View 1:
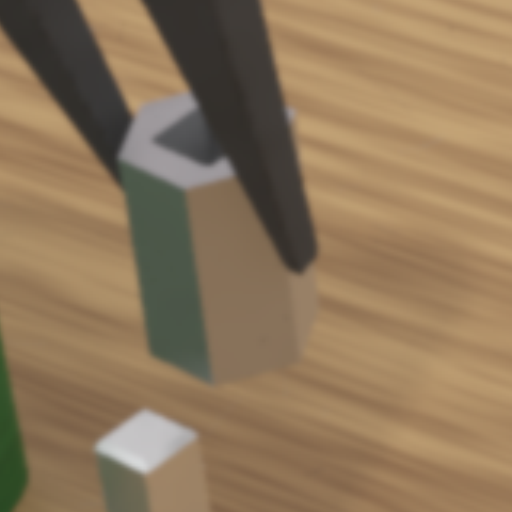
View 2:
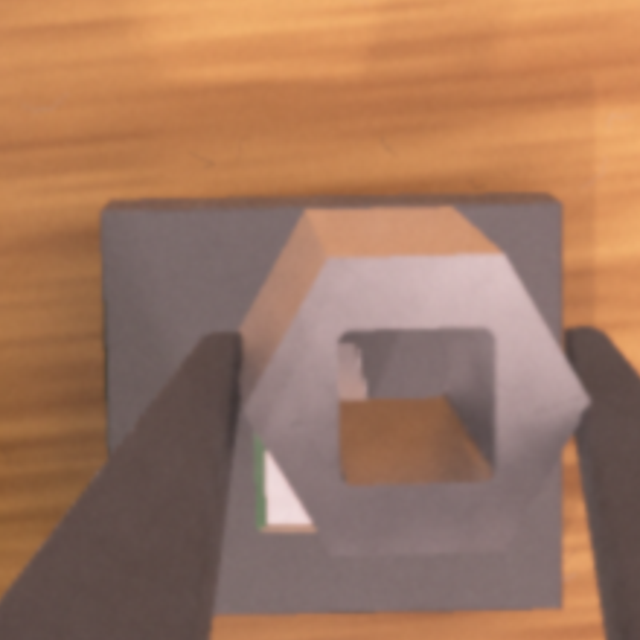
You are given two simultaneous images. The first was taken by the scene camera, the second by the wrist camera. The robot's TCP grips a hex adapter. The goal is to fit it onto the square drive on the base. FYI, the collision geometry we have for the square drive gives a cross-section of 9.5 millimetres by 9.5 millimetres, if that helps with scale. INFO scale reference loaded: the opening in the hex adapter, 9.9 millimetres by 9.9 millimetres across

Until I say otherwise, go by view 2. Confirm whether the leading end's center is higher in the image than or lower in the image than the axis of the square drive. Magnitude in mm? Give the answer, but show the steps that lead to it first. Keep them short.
Leading end at x=380, y=334, square drive at x=314, y=476
Gap along the axis ≈ 9.6 mm
Pushed straight on, it lands at x=375, y=317
Its miss has a component of 158.9 px toward the top of the picture
Scale that way ≈ 12.41 px/mm
Offset = 158.9 / 12.41 = 12.8 mm
So: 12.8 mm higher

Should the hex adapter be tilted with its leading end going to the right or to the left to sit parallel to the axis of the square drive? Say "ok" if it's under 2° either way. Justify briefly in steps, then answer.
Leading end at x=380, y=334
20 mm back along its center line: x=403, y=380
If it were straight, that would be at x=390, y=375
The difference has a component of 13.0 px to the right
At about 15.02 px/mm, that's 13.0 / 15.02 = 0.9 mm
Its rear end leans asin(0.9 / 20) = 3° that way, so its leading end points to the left
So: right

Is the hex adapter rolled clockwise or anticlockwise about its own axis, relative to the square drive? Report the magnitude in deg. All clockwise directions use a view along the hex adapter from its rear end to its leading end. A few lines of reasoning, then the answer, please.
Across its leading end, its midline runs from x=243, y=337 to x=516, y=330
Matched to the square drive, that would run from x=243, y=337 to x=516, y=330
So it's rolled about 0°
So: 0°

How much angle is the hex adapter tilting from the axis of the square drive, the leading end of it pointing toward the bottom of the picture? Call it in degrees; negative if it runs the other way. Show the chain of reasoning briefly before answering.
Leading end at x=380, y=334
20 mm back along its center line: x=403, y=380
If it were straight, that would be at x=390, y=375
The difference has a component of 5.3 px toward the bottom of the picture
At about 14.84 px/mm, that's 5.3 / 14.84 = 0.4 mm
Its rear end leans asin(0.4 / 20) = 1° that way, so its leading end points toward the top of the picture
So: -1

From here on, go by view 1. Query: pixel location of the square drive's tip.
x=144, y=435

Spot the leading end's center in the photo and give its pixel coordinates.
x=234, y=333

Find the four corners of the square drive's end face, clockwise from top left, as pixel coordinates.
x=99, y=440, x=144, y=408, x=189, y=429, x=145, y=461

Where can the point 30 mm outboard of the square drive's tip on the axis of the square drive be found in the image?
x=108, y=231

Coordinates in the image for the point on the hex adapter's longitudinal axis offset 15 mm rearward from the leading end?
x=220, y=234

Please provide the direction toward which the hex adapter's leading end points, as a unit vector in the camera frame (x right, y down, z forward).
[0.11, 0.73, 0.67]

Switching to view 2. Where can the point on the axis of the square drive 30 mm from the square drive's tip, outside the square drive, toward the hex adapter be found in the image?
x=318, y=564

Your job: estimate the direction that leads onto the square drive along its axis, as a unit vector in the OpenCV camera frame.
[-0.01, -0.14, 0.99]

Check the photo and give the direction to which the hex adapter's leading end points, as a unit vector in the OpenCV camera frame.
[-0.05, -0.16, 0.99]

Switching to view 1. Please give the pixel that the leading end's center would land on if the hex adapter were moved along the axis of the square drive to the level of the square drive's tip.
x=244, y=397
